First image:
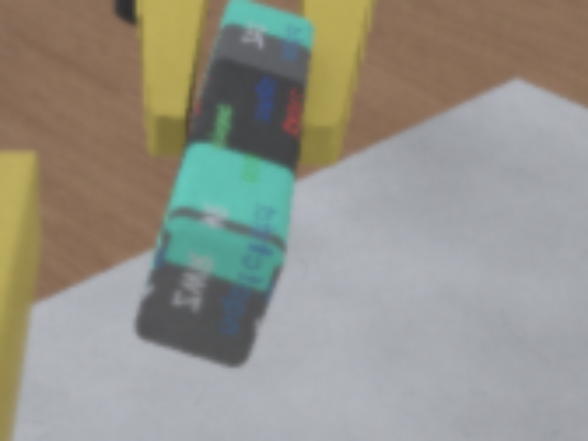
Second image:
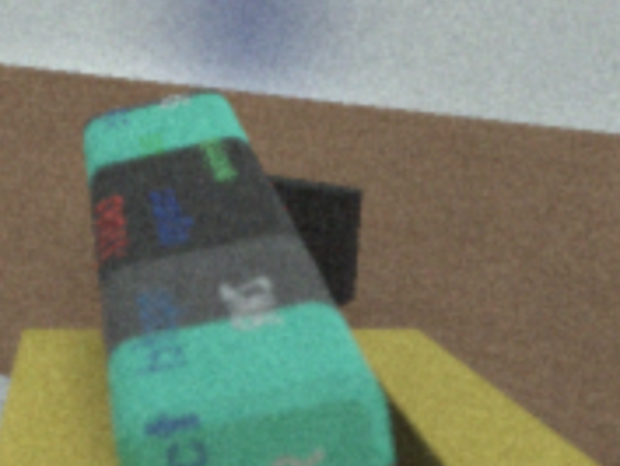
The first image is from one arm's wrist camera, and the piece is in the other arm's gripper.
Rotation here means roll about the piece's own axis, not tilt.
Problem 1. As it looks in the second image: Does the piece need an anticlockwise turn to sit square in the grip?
No
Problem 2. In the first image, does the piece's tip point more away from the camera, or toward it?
Toward
